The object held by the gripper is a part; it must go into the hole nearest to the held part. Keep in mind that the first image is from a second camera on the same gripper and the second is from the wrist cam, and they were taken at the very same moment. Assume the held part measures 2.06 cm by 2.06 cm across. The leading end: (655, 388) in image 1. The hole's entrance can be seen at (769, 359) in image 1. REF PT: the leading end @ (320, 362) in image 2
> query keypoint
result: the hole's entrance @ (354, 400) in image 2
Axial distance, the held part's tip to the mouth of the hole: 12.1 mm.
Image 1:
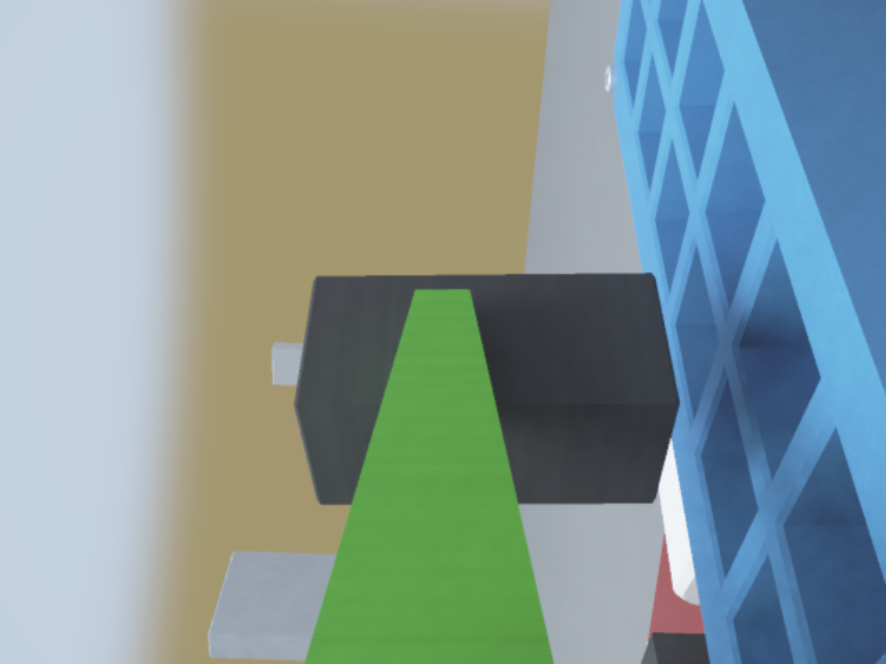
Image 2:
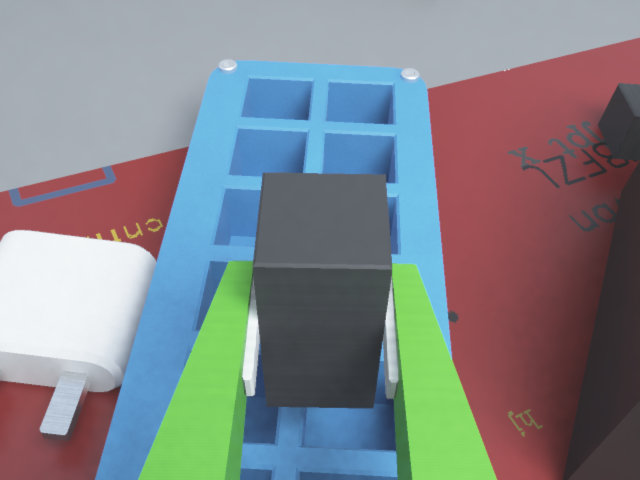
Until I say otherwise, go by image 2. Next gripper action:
Roll the part 2.1° clockwise, as seen from its back end. Move the part 7.5 mm to the right and 1.1 mm toward the viewer. Then guide it straight in.
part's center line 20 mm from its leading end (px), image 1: (496, 389)
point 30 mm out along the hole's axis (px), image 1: (515, 360)
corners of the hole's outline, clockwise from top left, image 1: (772, 232), (817, 376), (766, 484), (733, 346)
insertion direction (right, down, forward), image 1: [1.00, 0.00, -0.02]
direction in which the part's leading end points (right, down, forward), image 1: [1.00, -0.01, -0.03]
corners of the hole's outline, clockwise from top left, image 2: (308, 355), (402, 360), (405, 449), (301, 443)
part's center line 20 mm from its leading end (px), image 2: (321, 303)
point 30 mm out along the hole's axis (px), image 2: (363, 318)
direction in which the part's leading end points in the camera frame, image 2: [-0.01, 0.68, 0.74]
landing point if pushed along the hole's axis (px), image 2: (319, 392)
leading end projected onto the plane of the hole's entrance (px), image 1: (752, 388)
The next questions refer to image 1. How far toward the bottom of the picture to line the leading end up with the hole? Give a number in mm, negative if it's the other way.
-3.5
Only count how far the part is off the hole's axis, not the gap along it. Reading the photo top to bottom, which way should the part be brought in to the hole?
Toward the top
